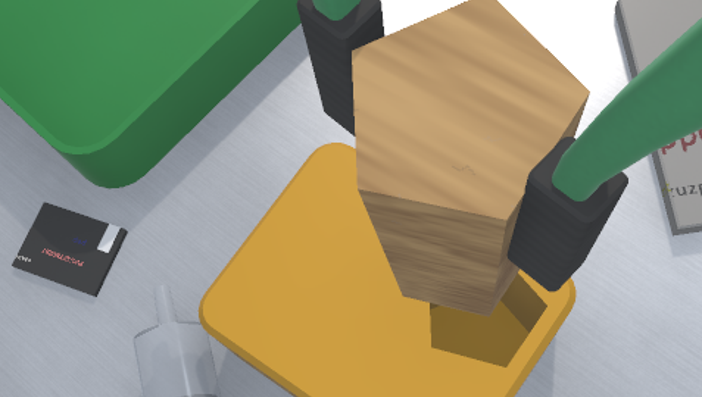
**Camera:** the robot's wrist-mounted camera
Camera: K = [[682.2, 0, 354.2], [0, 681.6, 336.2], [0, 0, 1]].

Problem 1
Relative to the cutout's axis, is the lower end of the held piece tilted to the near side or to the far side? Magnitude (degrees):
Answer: far side, 6°
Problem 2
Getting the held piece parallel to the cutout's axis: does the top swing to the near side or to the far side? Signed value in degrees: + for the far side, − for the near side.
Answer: 6
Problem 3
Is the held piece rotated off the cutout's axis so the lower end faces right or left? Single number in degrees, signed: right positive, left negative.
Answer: 1
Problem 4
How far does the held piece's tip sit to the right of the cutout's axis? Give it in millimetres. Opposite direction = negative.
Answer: -6.7
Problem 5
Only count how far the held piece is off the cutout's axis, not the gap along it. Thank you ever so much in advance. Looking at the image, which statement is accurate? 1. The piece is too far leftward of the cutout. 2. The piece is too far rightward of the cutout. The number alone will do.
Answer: 1
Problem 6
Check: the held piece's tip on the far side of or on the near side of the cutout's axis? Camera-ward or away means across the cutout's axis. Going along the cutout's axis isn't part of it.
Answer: far side
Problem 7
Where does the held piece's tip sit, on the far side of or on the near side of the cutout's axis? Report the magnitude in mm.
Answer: far side, 3.3 mm
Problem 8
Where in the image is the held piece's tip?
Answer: (460, 249)
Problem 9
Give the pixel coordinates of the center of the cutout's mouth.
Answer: (482, 308)
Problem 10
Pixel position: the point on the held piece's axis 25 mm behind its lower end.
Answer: (459, 209)
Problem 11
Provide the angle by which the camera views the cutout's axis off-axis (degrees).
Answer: 17°
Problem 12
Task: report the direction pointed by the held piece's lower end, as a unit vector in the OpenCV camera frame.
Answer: [0.16, 0.16, 0.97]
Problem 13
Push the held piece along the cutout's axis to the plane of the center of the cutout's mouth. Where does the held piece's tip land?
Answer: (457, 293)
